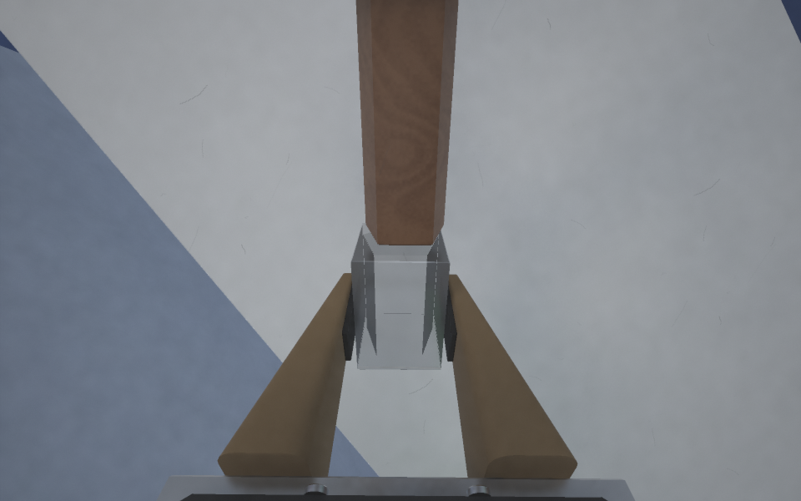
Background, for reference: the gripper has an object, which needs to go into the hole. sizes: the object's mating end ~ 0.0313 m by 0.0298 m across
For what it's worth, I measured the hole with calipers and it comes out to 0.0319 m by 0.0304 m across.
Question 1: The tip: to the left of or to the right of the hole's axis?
right

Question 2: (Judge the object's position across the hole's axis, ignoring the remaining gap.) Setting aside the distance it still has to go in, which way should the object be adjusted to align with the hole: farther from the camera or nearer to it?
Farther

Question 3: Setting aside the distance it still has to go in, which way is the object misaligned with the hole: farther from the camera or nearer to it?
Nearer
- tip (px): (404, 231)
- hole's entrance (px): (400, 239)
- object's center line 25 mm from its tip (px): (405, 166)
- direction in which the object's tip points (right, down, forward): [-0.01, 0.90, 0.43]
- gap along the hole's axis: 5.7 mm
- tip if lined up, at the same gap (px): (400, 226)
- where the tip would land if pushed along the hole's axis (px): (404, 244)
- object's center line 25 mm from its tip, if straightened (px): (406, 166)
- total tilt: 0°
